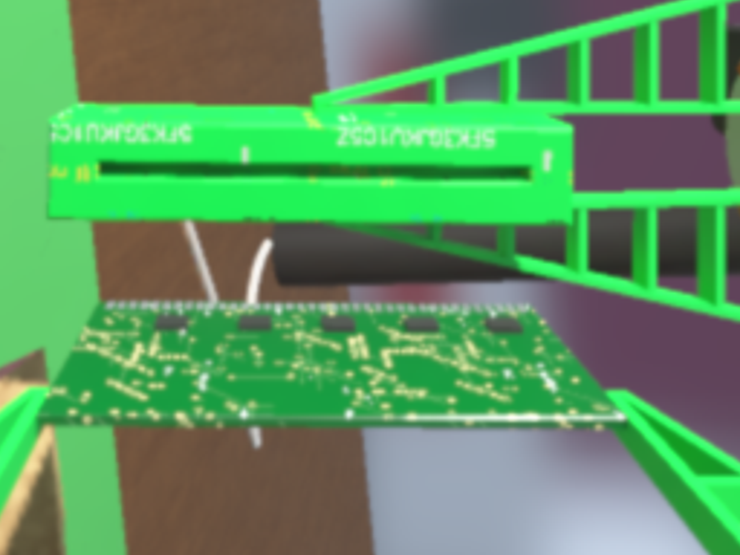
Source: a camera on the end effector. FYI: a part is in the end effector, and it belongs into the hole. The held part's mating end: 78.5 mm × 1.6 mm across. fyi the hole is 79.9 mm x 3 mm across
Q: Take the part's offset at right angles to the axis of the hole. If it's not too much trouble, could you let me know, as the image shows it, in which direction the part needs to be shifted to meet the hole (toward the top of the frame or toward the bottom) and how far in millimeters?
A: Toward the top of the frame, 24.1 mm
